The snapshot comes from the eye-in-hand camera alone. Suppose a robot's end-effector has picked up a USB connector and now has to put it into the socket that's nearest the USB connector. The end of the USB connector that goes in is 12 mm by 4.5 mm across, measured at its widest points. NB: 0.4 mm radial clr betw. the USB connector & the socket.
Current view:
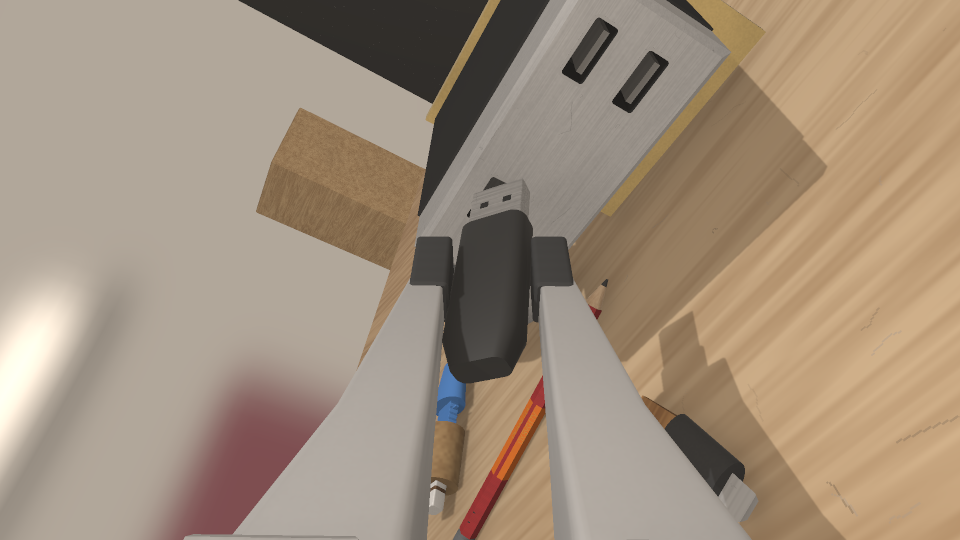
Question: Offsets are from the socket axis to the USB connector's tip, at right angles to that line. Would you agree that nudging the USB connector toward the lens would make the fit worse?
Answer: Yes
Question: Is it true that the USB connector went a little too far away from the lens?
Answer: No
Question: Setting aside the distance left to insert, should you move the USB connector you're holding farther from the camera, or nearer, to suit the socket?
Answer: Farther
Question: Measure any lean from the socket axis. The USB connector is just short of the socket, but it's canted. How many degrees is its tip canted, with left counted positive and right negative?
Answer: -5°
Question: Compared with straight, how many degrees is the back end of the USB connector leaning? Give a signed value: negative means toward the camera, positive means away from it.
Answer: +7°
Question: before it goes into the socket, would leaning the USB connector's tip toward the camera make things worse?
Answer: yes
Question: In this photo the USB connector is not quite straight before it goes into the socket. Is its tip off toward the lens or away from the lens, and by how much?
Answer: Toward the lens, 7°
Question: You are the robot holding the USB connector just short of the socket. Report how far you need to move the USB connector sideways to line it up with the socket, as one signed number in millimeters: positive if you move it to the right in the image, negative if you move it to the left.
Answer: -3.1 mm
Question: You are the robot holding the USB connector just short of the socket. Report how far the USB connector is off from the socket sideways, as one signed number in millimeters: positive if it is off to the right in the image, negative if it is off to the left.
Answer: +3.1 mm
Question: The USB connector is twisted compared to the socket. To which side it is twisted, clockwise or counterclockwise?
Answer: Clockwise
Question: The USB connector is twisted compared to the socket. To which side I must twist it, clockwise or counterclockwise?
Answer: Counterclockwise
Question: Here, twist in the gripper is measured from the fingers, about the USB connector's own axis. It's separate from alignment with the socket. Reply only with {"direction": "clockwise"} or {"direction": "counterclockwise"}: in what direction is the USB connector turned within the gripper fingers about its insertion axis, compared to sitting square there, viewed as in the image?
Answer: {"direction": "counterclockwise"}
